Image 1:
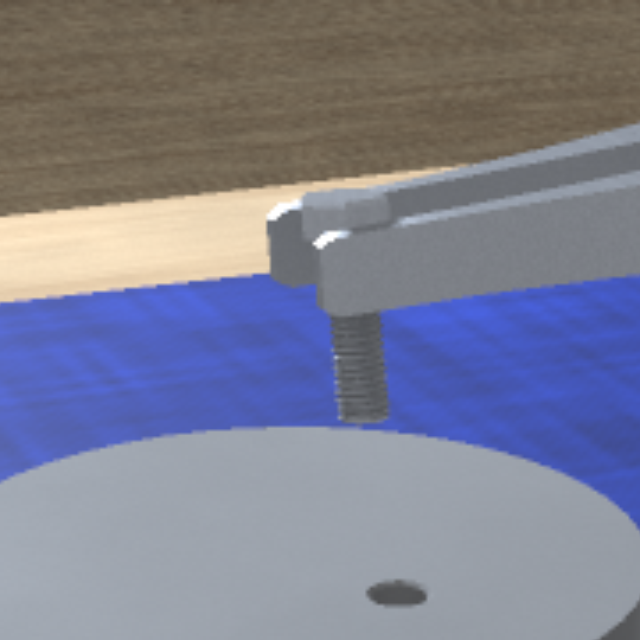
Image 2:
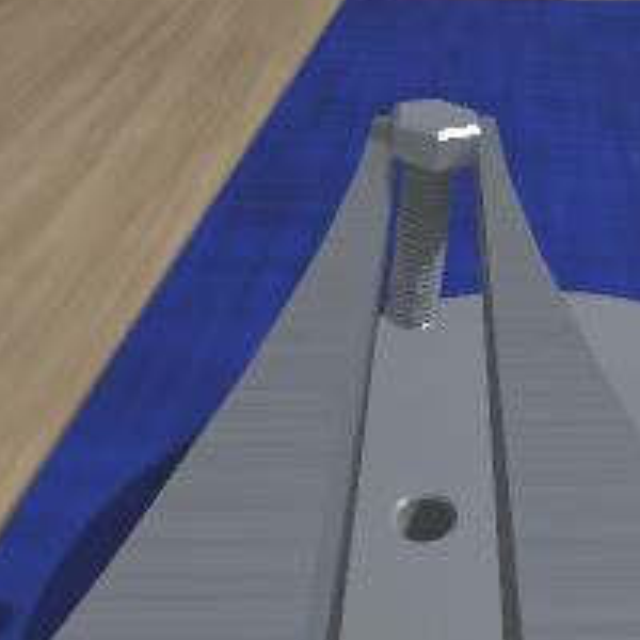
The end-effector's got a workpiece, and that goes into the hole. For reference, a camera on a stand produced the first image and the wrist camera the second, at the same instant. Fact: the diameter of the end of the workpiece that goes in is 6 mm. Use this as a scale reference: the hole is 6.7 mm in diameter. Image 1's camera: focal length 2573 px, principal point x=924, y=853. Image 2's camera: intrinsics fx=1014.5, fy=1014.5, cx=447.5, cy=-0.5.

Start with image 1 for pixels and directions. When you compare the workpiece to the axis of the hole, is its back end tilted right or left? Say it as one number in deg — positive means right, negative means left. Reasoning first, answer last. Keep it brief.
Bottom at x=364, y=418
20 mm back along its center line: x=347, y=239
If it were straight, that would be at x=358, y=244
The difference has a component of 11.0 px left
At about 9.31 px/mm, that's 11.0 / 9.31 = 1.2 mm
Its back end leans asin(1.2 / 20) = 3° that way, so its bottom points right
=> -3
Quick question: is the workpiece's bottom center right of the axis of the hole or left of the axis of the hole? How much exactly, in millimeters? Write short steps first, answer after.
Bottom at x=364, y=418, hole at x=399, y=593
Gap along the axis ≈ 23.3 mm
Pushed straight in, it lands at x=370, y=605
Its miss has a component of 29.0 px left
Scale that way ≈ 8.61 px/mm
Offset = 29.0 / 8.61 = 3.4 mm
=> left, 3.4 mm
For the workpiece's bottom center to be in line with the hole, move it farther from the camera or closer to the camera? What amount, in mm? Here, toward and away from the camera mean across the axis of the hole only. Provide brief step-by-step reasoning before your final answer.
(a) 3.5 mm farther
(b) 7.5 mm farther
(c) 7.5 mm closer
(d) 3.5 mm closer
Image 1: bottom at x=364, y=418, hole at x=399, y=593
Image 2: bottom at x=410, y=316, hole at x=424, y=516
Let g be the gap along the axis, d the offset away from image 1's camera, and s the offset to the right in image 1
s ≈ -3.4 mm
In image 1 it looks 19.8 mm out along the axis: 0.91 g + 0.41 d = 19.8
In image 2 it looks -1.4 mm across the axis (right is positive): 0.87 d - 0.49 s = -1.4
Solving: g = 23.3 mm, d = -3.5 mm
=> a
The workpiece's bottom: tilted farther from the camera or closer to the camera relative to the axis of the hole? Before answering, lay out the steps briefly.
If it were straight, the workpiece would be seen about 70° from end-on
It's seen about 76° from end-on
Its back end leans 76 - 70 = 6° farther from the camera, so its bottom points closer to the camera
=> closer
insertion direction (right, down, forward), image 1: [-0.08, 0.87, 0.49]
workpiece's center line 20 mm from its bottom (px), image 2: x=431, y=155
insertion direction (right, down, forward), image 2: [0.00, 0.97, 0.26]
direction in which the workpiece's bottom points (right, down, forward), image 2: [-0.13, 0.96, 0.26]
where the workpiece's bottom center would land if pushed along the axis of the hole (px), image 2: x=412, y=487
